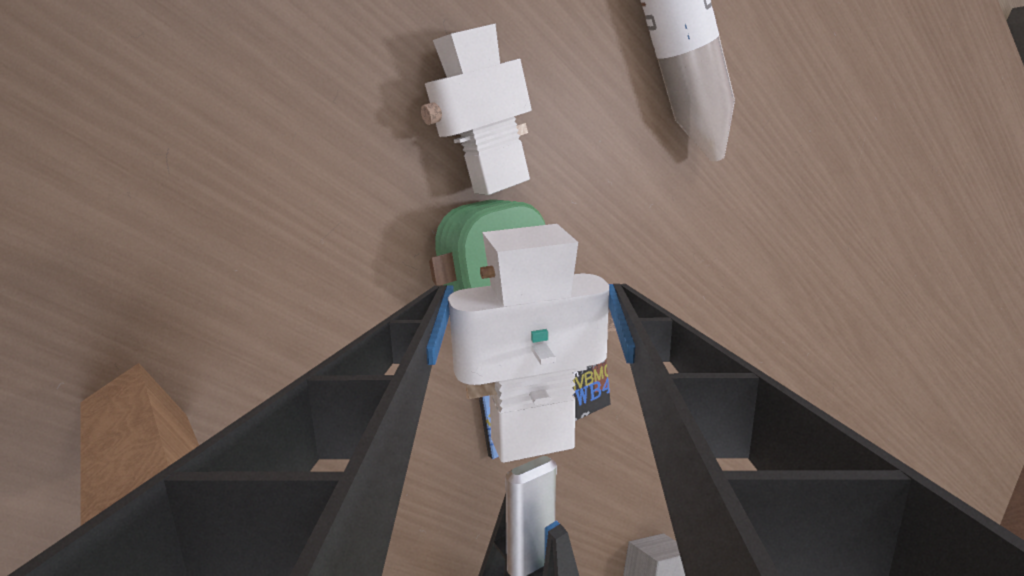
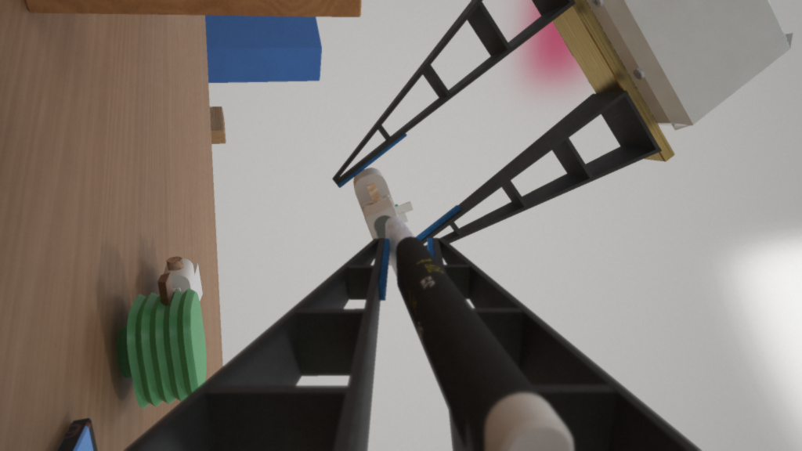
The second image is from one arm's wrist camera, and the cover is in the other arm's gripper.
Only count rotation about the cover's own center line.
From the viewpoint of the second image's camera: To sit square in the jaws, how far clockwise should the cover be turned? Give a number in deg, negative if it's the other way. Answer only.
-17
